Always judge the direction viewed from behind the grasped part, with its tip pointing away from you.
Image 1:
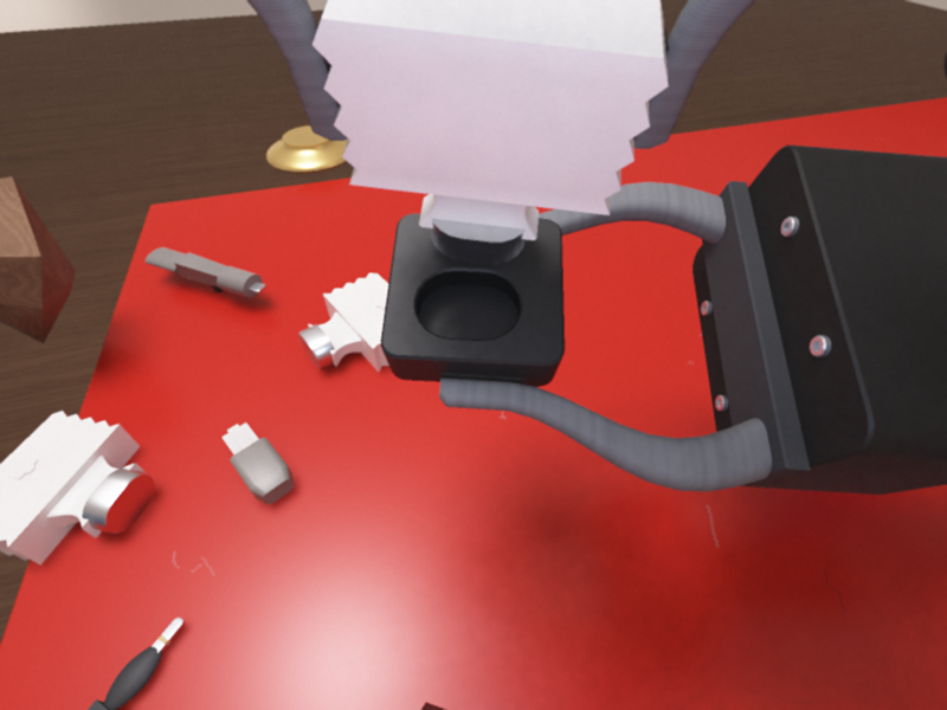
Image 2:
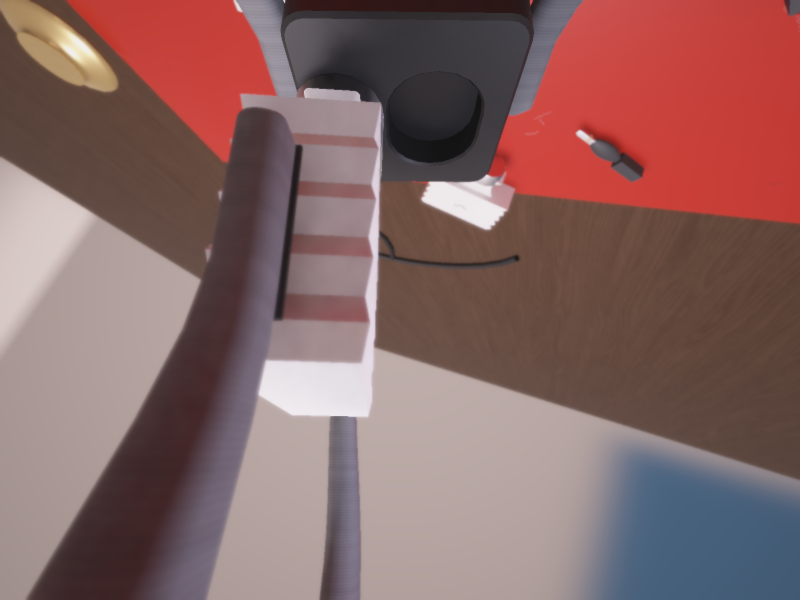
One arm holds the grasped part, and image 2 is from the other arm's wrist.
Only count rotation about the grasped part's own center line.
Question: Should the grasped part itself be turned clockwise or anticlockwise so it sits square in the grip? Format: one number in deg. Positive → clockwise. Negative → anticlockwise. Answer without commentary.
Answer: -4
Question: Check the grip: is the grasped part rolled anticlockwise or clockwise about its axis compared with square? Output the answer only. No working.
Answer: Clockwise
